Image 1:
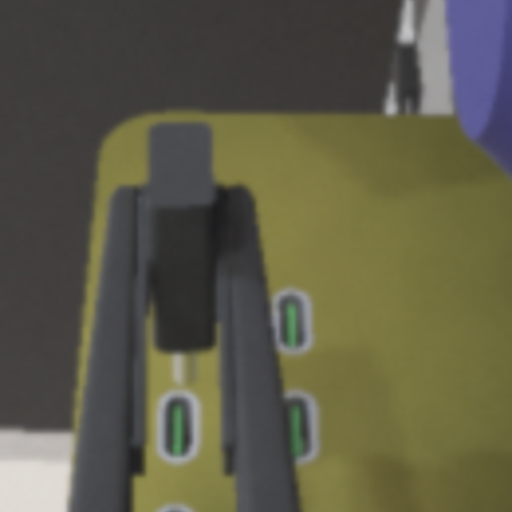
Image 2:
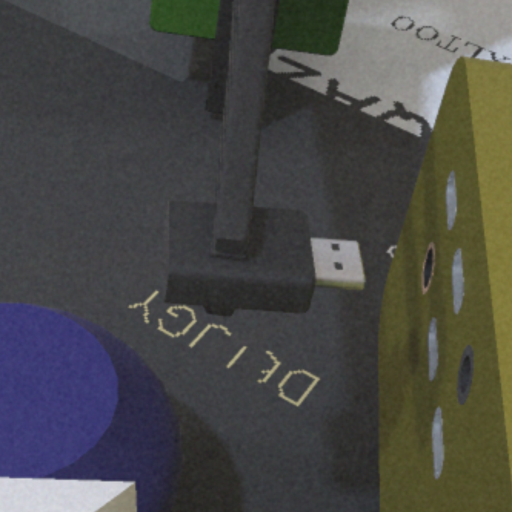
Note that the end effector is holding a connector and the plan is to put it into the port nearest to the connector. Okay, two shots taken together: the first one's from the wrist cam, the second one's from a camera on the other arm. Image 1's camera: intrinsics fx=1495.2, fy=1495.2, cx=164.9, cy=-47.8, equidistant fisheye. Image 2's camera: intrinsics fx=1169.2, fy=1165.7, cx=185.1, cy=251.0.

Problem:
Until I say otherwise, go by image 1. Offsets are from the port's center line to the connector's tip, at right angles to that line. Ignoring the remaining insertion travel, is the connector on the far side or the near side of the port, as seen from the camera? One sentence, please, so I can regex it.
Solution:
It is on the near side.

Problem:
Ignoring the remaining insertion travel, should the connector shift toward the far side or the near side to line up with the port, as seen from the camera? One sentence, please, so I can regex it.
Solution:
It should shift toward the far side.

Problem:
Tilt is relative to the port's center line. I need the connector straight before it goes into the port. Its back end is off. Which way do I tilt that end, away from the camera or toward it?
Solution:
Toward the camera.

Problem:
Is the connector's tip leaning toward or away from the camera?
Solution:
It's leaning toward the camera.

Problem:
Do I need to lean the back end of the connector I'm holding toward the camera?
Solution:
Yes.

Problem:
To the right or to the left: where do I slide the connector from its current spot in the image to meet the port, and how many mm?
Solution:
To the left, 0.9 mm

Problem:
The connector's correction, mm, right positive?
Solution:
-0.9 mm
